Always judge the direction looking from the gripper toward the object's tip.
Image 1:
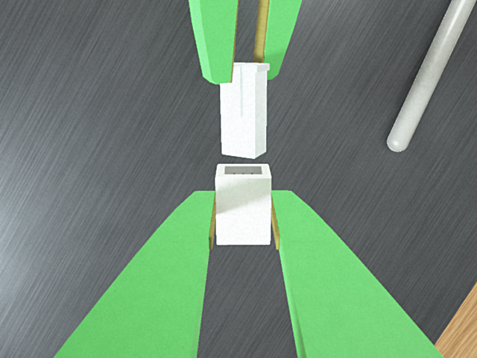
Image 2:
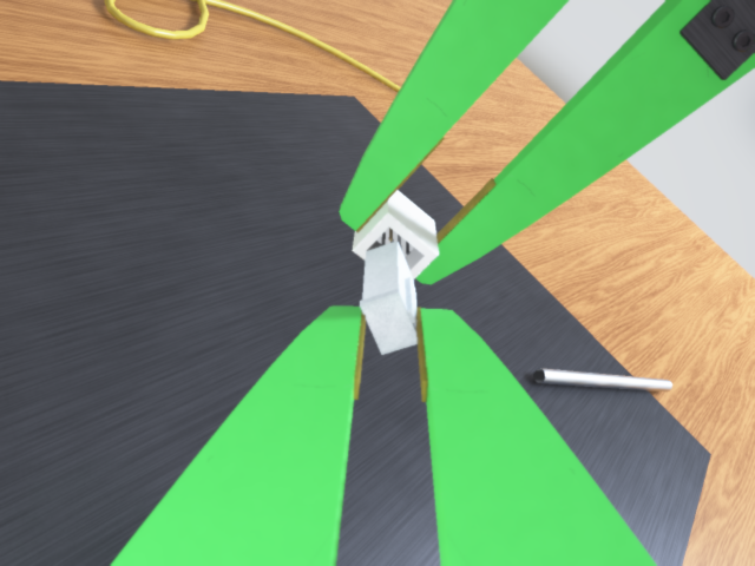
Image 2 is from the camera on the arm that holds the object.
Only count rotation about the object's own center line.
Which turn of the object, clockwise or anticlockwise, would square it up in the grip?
Clockwise

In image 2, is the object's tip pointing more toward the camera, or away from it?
Away

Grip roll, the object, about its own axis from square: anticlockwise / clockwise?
Anticlockwise
